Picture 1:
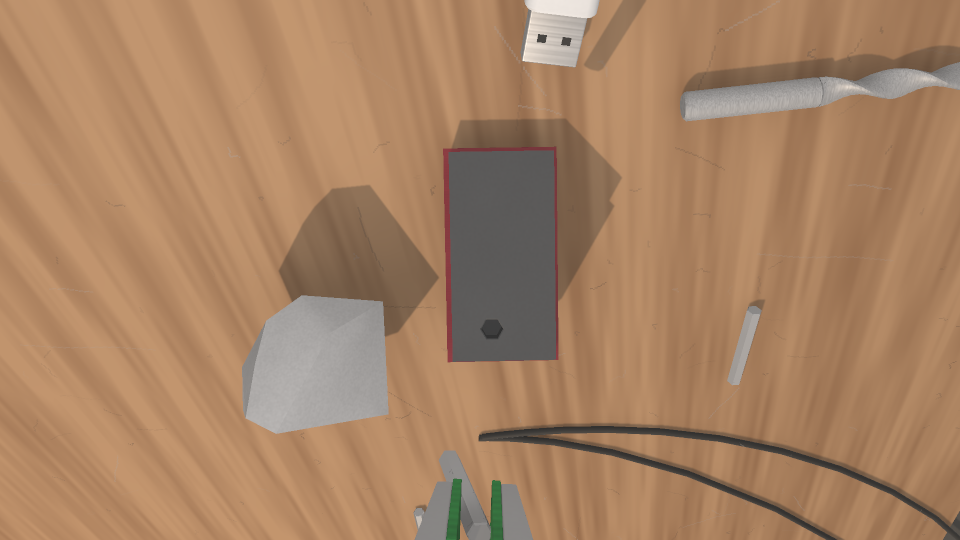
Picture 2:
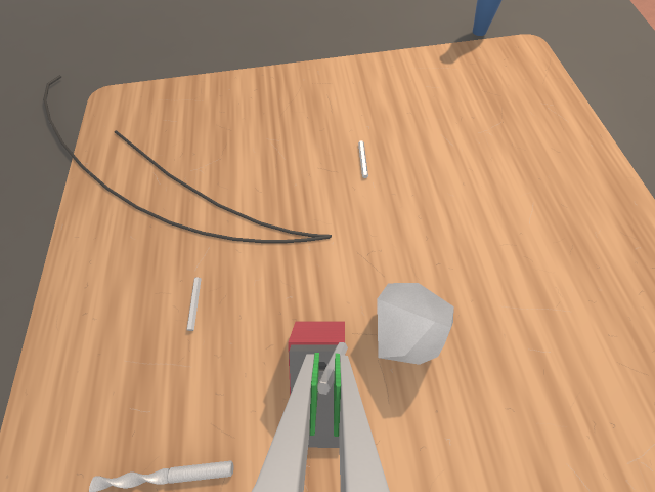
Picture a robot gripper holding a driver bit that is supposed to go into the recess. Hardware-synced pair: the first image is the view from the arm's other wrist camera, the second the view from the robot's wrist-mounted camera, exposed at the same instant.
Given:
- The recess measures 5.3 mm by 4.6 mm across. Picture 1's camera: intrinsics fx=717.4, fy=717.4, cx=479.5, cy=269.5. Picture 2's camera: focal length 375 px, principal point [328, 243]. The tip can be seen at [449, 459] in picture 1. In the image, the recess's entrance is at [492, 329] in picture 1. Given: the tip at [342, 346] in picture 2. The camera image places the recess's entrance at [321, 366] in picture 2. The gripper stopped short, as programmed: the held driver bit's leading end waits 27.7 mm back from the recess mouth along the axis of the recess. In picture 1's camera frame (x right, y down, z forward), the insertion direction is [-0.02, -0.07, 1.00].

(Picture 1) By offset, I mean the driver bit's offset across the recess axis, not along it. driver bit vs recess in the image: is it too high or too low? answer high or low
low

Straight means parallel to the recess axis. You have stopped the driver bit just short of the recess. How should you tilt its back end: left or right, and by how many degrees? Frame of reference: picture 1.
Left, 10.0°

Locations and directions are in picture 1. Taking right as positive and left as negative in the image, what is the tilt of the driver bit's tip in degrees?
-10.0°

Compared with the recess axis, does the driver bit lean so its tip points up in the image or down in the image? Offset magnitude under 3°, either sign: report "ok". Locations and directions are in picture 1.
ok

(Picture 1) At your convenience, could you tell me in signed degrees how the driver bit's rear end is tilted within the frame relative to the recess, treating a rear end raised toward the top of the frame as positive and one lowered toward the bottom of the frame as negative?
-2.1°
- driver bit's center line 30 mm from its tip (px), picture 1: [476, 525]
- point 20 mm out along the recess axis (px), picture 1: [495, 343]
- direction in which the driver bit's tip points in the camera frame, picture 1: [-0.19, -0.11, 0.98]
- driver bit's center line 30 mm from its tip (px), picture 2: [325, 383]
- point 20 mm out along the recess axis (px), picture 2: [319, 389]
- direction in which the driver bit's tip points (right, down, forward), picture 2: [0.21, -0.11, 0.97]
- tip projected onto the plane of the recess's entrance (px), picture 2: [342, 321]
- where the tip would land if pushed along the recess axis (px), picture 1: [452, 421]

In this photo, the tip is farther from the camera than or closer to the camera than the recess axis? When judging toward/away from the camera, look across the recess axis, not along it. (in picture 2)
closer

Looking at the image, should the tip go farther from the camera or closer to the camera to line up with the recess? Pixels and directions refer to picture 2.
farther
